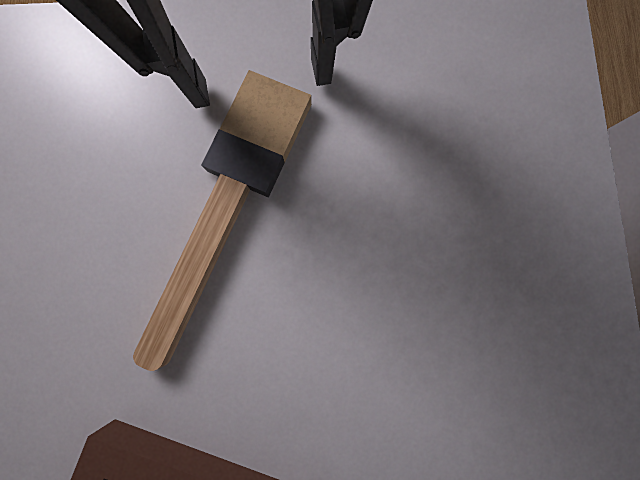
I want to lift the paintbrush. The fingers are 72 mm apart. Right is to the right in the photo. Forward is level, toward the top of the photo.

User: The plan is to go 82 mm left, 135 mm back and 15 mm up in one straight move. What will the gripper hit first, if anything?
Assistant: The paintbrush
